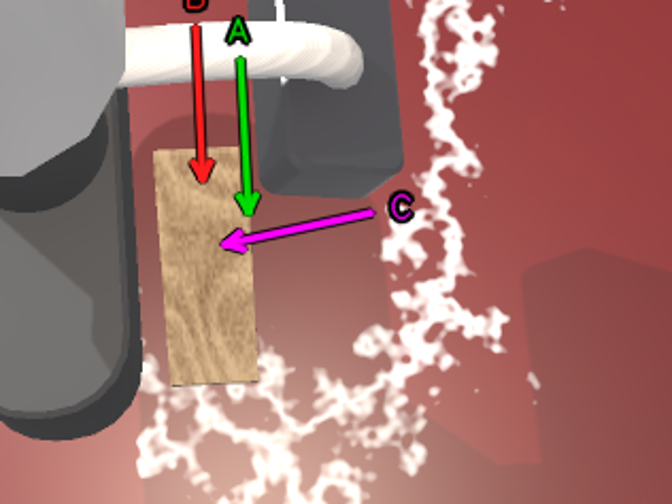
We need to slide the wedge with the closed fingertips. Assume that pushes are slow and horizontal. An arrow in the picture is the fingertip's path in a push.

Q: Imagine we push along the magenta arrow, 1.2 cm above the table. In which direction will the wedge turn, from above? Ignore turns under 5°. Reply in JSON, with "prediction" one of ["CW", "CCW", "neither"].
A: {"prediction": "neither"}
